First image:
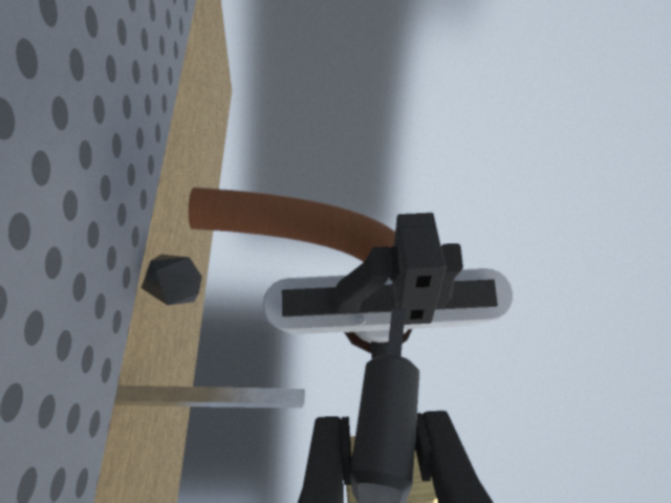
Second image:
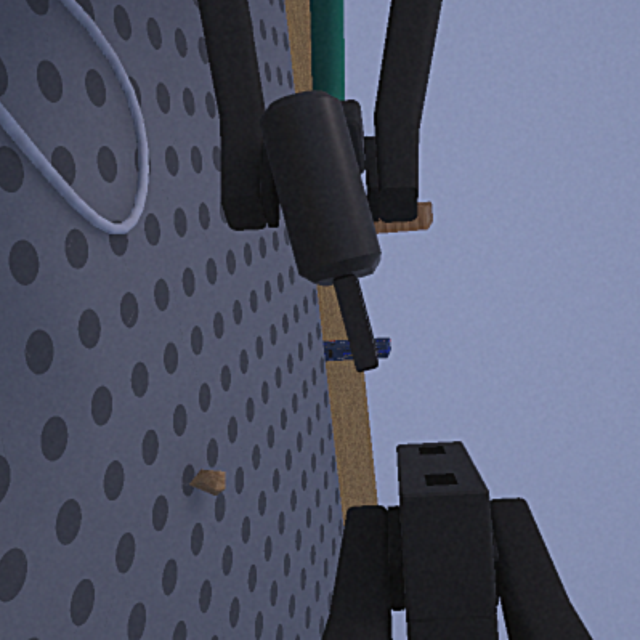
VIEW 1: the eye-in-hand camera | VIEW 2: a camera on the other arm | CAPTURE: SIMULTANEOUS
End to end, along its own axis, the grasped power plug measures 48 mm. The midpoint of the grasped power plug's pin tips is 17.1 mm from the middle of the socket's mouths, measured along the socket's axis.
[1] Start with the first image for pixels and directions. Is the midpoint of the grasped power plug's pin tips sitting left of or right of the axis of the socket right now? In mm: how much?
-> Left, 9.3 mm
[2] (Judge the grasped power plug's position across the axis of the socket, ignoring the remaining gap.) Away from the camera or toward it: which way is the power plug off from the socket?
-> toward
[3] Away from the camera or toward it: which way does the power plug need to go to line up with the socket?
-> away
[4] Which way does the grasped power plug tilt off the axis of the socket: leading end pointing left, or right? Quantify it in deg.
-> Right, 12°
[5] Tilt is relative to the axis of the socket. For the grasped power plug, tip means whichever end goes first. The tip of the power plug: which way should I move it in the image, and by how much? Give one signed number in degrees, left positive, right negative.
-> 12°
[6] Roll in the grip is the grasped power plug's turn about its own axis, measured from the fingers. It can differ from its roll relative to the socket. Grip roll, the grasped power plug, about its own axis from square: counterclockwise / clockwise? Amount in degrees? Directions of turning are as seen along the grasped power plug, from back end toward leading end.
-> 0°
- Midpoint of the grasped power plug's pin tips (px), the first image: (396, 330)
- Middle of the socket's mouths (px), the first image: (419, 299)
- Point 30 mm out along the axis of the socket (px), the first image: (433, 379)
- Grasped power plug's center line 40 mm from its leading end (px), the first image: (382, 464)
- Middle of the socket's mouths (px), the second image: (435, 463)
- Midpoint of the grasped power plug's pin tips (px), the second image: (369, 363)
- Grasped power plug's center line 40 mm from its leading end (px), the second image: (315, 161)
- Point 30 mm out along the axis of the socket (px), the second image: (425, 291)
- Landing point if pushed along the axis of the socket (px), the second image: (373, 455)
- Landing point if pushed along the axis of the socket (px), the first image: (390, 285)
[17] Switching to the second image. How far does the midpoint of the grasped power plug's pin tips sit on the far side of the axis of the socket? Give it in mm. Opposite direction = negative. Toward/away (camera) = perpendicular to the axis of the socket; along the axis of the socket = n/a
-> +9.5
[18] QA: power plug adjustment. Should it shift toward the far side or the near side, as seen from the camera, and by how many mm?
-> Near side, 9.5 mm
